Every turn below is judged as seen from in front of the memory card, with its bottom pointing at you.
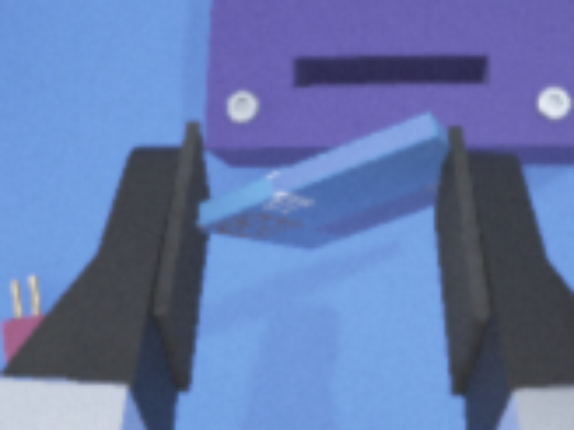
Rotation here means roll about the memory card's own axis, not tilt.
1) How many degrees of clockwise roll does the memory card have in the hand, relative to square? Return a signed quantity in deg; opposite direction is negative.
18
